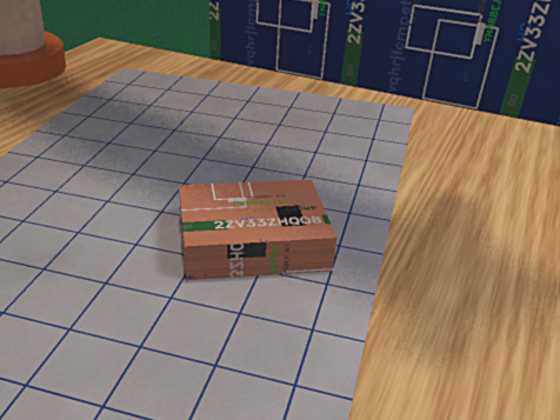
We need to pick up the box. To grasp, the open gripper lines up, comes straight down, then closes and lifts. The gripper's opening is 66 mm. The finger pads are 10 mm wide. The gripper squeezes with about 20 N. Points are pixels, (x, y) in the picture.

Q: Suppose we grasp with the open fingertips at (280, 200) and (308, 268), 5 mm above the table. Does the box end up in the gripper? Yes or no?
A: Yes
